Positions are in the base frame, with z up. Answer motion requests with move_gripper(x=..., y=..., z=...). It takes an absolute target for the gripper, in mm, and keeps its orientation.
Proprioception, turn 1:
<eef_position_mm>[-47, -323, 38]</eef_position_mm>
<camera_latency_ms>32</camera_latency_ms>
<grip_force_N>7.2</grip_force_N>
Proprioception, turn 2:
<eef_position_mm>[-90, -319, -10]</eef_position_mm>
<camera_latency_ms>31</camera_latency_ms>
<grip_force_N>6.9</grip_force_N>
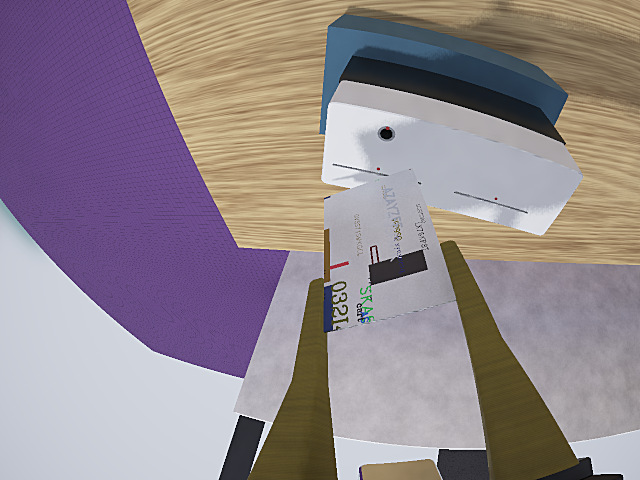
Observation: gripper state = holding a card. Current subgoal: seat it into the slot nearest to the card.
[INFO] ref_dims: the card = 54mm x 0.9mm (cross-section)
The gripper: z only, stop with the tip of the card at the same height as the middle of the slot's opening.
move_gripper(x=-90, y=-319, z=-21)
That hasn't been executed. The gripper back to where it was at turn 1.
move_gripper(x=-47, y=-323, z=38)
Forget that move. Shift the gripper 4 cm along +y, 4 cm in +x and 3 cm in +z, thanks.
move_gripper(x=-50, y=-279, z=20)
